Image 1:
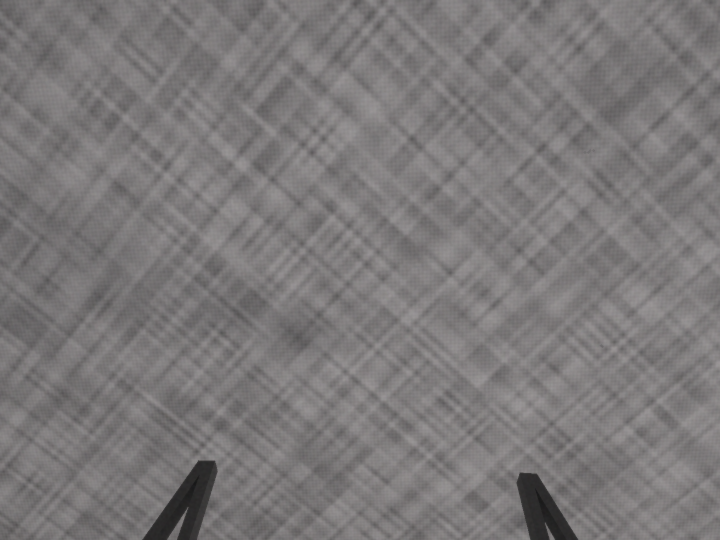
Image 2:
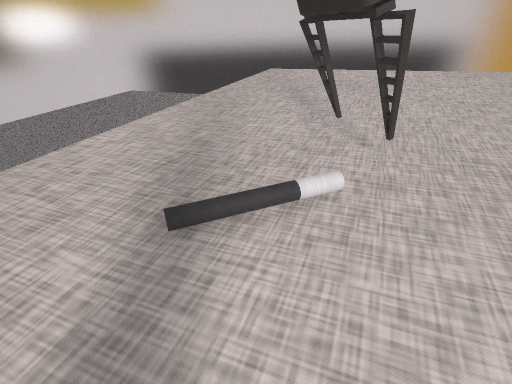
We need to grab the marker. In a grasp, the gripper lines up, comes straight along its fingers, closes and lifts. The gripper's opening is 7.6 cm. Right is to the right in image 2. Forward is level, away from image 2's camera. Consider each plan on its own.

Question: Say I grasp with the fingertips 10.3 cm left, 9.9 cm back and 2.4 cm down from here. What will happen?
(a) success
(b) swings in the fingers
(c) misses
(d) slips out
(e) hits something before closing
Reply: a

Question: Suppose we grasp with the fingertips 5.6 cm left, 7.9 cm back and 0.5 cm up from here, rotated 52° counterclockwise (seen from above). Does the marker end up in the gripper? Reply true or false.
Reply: false

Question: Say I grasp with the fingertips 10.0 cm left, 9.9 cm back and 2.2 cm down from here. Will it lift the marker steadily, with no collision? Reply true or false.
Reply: true

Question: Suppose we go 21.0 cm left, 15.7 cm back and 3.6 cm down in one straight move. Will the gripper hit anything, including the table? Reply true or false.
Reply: true

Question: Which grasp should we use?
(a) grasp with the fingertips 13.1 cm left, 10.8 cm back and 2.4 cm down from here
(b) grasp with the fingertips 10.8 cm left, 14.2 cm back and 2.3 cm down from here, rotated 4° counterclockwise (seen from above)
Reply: (a)
